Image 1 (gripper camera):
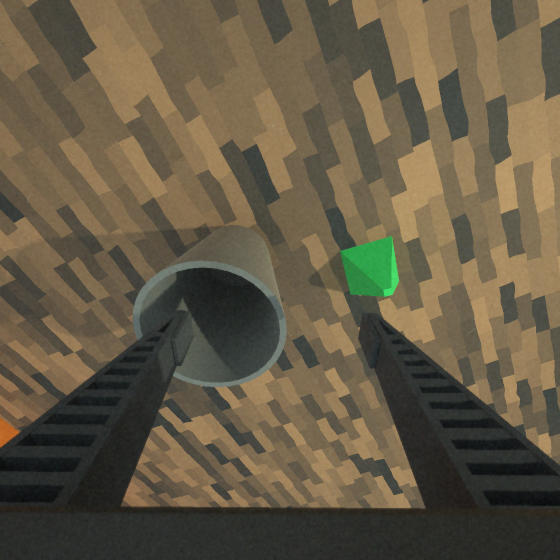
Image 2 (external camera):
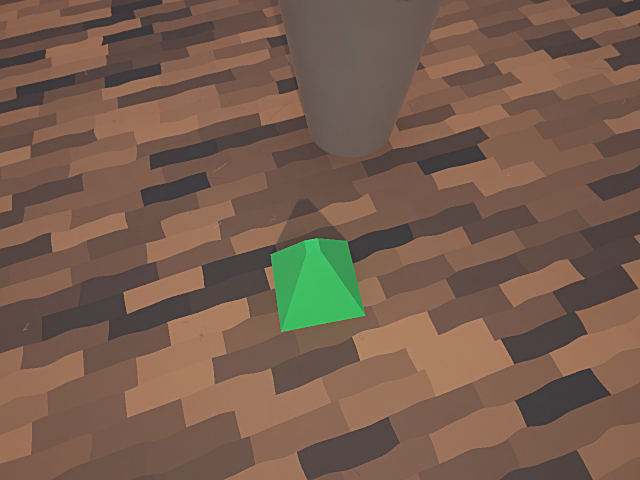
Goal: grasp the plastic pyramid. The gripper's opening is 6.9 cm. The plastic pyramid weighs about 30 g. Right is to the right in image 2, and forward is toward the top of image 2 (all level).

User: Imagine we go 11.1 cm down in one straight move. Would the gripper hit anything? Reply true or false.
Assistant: true
